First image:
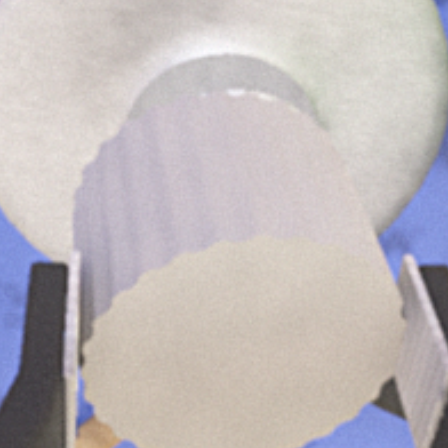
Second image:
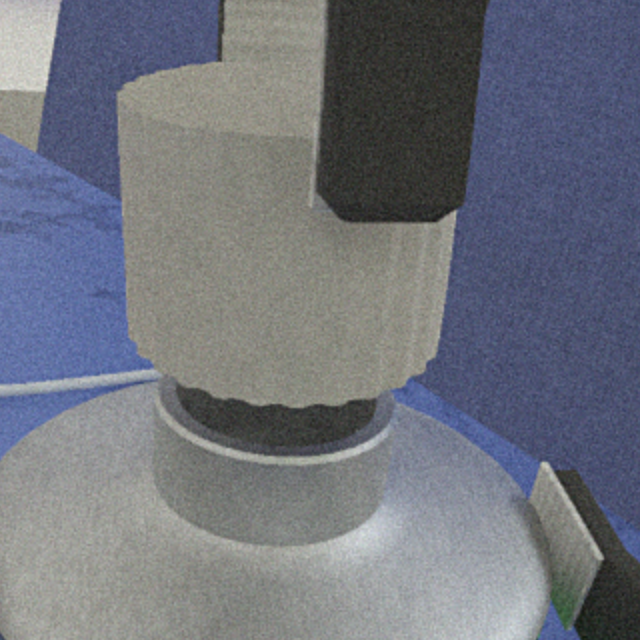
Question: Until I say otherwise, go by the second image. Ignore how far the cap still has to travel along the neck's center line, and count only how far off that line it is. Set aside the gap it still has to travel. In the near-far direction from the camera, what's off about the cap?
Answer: It's too far from the camera.
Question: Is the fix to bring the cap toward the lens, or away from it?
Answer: Toward the lens, 3.4 mm.
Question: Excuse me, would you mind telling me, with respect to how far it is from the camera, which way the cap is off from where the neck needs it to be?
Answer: Too far from the camera
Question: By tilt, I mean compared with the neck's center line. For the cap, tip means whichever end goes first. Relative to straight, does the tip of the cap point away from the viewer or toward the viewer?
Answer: away
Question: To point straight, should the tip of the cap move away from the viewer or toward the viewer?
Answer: toward
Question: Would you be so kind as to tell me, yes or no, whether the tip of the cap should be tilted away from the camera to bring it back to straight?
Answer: No
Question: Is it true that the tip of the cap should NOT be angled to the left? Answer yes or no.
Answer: no
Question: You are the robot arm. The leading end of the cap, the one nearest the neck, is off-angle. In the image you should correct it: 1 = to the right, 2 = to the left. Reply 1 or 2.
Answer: 2
